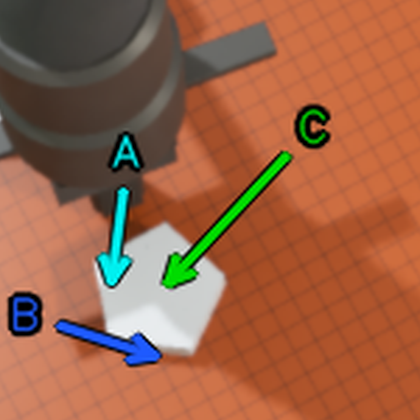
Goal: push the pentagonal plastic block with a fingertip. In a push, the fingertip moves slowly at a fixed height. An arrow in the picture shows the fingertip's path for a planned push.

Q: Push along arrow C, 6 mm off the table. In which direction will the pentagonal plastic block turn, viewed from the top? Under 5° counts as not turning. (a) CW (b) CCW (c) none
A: c
